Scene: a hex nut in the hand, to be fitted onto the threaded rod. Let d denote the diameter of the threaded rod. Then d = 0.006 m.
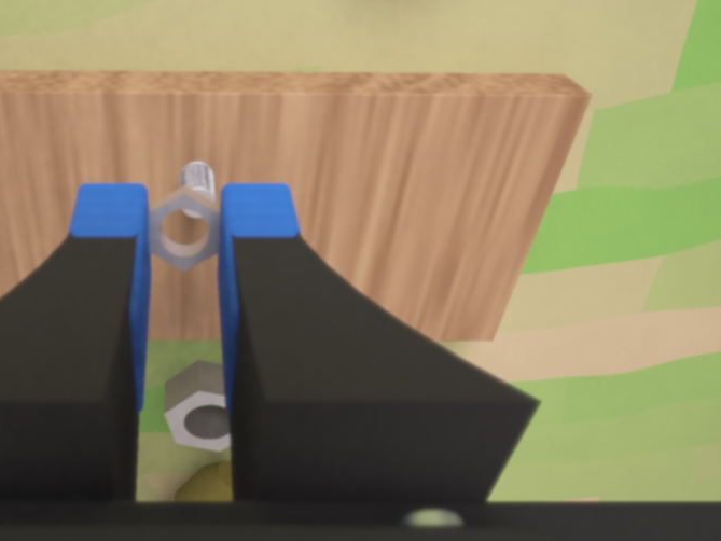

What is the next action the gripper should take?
Swing the hex nut's back end 16.0° farther from the camera, pivoting on its leading end. Move the hex nut 2.0 mm right and 4.0 mm farther from the camera. Then guide it straight on.
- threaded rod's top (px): (197, 203)
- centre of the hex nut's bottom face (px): (184, 222)
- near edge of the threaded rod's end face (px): (197, 187)
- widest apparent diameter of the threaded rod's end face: 36 px
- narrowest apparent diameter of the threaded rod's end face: 31 px
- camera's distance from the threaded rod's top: 10.4 cm
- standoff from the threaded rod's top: 12.0 mm
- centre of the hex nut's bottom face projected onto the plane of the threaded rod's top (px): (184, 182)
